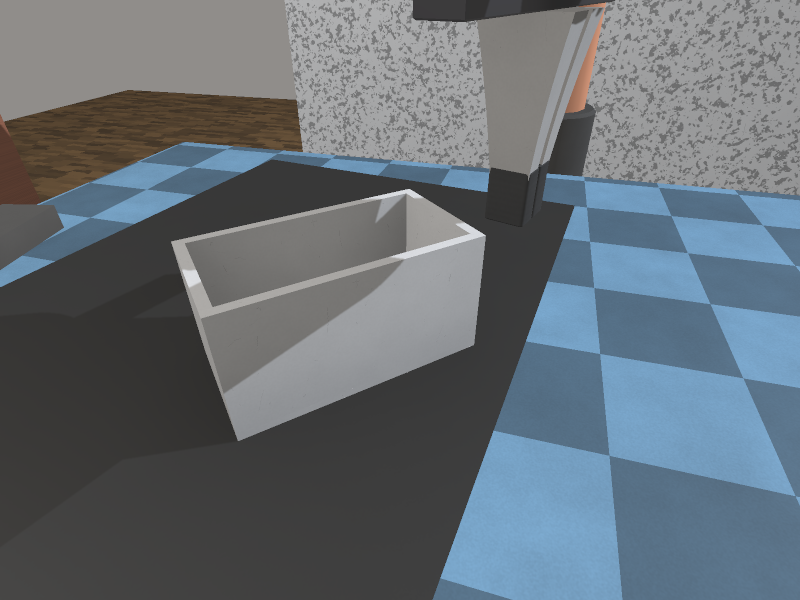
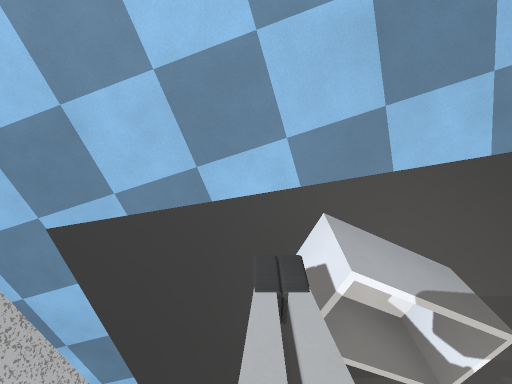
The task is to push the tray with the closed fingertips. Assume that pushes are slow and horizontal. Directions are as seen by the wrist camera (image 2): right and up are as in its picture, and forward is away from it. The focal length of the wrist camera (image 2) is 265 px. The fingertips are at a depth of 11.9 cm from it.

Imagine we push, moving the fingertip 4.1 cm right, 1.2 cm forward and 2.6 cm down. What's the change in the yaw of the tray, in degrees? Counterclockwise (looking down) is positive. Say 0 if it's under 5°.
0

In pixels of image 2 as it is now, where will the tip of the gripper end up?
(358, 314)

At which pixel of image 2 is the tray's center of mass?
(379, 296)

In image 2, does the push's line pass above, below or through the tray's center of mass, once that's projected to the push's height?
Through it

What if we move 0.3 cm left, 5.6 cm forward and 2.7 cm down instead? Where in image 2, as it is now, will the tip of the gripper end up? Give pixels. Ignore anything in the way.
(266, 286)
